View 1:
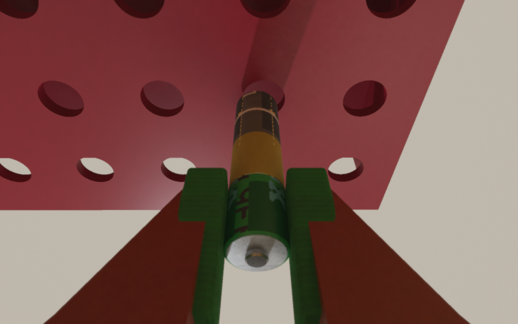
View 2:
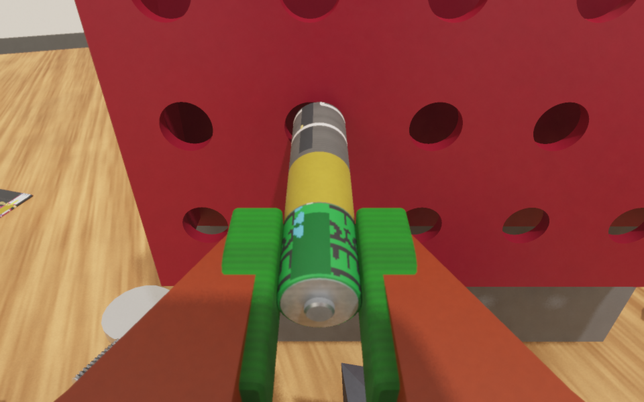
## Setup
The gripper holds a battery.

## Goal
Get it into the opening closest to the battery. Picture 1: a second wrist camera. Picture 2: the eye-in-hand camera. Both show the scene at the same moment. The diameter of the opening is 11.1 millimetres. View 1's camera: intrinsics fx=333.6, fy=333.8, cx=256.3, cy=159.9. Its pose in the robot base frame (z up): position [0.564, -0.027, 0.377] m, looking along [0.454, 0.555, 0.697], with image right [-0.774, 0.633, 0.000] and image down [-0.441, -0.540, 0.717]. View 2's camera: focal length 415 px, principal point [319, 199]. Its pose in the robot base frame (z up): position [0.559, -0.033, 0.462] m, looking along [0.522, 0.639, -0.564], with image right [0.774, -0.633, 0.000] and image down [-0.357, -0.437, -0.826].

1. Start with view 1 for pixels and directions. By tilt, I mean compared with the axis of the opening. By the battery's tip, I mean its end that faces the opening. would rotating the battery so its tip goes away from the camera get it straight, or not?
no

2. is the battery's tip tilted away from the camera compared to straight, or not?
yes

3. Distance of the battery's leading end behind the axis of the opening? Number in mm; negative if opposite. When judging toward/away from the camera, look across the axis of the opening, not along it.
1

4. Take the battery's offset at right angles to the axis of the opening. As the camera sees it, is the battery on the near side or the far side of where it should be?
the far side
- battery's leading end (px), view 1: [256, 108]
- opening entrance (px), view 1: [263, 99]
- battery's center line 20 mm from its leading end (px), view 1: [256, 157]
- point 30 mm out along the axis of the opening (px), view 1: [266, 187]
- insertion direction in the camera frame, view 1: [0.00, -0.70, 0.72]
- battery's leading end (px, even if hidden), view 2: [319, 125]
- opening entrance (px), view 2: [310, 127]
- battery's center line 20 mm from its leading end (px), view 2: [319, 184]
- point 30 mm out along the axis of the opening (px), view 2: [307, 212]
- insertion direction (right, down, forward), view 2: [0.00, -0.56, 0.83]
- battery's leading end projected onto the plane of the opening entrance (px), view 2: [319, 121]
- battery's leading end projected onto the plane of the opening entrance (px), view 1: [256, 103]
